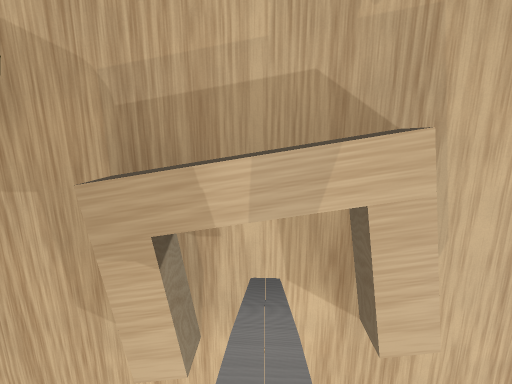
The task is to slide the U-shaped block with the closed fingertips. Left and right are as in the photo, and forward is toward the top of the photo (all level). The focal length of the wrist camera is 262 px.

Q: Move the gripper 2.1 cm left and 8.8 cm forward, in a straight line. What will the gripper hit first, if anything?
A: The U-shaped block

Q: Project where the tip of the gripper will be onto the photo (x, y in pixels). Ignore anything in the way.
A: (217, 94)
